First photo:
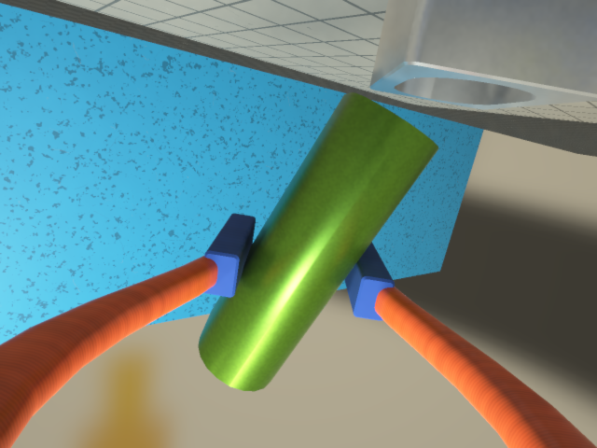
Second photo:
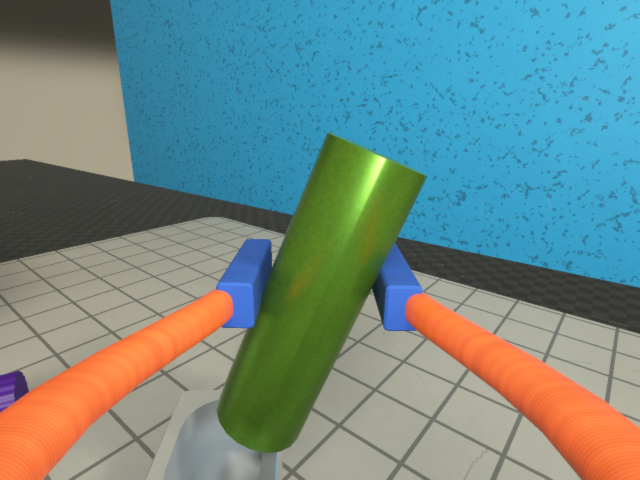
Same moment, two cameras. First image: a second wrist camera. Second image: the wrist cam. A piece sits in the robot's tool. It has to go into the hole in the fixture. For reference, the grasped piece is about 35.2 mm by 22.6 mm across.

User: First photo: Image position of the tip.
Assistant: x=387, y=120

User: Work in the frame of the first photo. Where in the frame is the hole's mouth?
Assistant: x=455, y=93

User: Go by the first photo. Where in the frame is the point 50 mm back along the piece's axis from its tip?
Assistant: x=279, y=283

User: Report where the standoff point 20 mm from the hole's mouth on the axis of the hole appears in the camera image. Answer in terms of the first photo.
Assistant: x=428, y=187

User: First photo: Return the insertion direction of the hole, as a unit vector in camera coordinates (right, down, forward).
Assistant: [0.17, -0.95, -0.28]

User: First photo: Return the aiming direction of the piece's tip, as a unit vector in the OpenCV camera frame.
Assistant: [0.52, -0.81, -0.26]

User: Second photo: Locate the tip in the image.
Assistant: x=263, y=398

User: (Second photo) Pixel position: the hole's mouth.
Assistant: x=218, y=446

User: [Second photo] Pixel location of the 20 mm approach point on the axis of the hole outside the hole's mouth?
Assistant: x=213, y=381

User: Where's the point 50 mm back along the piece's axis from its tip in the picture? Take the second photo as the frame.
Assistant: x=335, y=237

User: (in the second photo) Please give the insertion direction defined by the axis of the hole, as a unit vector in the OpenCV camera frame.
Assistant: [-0.02, 0.95, 0.31]

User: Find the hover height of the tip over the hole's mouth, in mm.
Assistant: 7.3 mm

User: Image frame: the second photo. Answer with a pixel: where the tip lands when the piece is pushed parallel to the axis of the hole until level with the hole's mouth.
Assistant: x=264, y=419

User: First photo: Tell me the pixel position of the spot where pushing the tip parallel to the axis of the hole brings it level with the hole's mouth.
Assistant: x=394, y=87

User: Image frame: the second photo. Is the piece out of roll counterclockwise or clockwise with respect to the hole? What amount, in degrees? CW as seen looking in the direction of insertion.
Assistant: Clockwise, 4 degrees

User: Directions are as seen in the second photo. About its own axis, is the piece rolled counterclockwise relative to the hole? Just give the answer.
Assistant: No

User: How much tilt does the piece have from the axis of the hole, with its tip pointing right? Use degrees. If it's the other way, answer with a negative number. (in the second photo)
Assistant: -21

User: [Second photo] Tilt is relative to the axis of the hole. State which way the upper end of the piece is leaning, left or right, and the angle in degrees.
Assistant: Right, 21 degrees

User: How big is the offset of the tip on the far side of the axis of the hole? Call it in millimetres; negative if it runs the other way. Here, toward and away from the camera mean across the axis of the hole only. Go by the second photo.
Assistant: 6.8

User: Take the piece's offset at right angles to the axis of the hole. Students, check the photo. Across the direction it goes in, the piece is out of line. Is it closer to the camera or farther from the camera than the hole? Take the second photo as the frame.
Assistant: Farther
